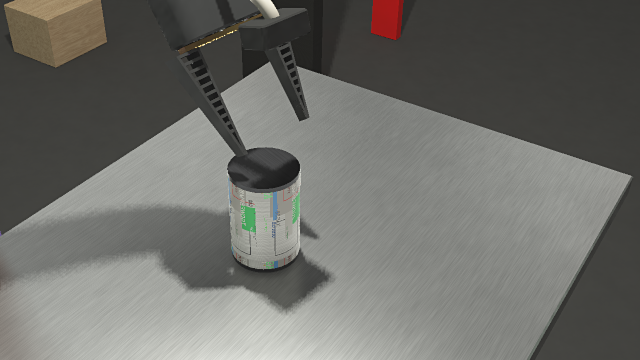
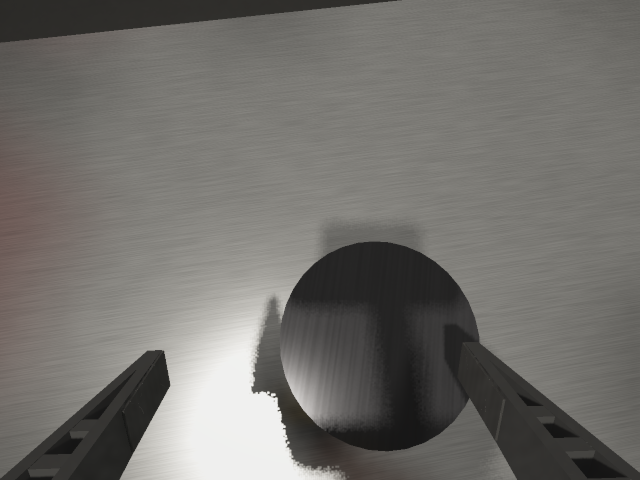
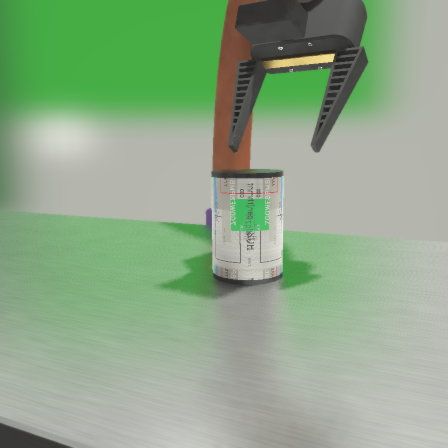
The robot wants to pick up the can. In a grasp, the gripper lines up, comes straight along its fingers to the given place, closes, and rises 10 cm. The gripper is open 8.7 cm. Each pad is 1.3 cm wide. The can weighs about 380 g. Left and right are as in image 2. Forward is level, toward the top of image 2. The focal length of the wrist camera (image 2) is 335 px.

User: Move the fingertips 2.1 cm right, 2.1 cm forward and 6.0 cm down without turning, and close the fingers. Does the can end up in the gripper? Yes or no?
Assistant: Yes

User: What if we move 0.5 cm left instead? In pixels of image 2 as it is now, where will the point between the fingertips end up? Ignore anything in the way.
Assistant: (298, 364)

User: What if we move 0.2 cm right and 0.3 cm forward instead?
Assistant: (322, 354)

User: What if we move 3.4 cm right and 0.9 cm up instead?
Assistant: (438, 366)
